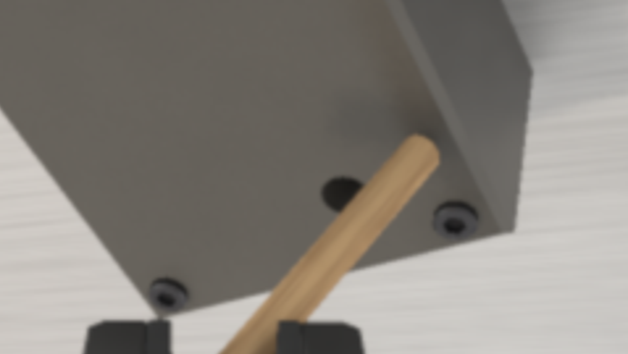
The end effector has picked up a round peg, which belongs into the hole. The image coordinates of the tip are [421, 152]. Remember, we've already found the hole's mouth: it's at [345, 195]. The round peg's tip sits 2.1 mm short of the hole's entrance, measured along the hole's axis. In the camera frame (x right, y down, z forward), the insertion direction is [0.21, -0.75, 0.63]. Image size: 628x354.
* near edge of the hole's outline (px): [349, 176]
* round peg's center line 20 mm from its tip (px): [334, 254]
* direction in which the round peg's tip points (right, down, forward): [0.55, -0.65, 0.53]
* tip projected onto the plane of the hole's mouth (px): [423, 141]
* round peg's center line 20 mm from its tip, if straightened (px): [398, 271]
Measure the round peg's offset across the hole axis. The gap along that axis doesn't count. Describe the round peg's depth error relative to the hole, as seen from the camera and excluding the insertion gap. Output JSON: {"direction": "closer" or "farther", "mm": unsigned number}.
{"direction": "closer", "mm": 10.6}
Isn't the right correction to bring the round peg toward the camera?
No
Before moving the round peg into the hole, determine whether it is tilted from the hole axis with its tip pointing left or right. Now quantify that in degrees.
21 degrees right
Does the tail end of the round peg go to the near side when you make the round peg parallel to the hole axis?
yes
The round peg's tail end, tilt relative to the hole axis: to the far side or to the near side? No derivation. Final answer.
far side
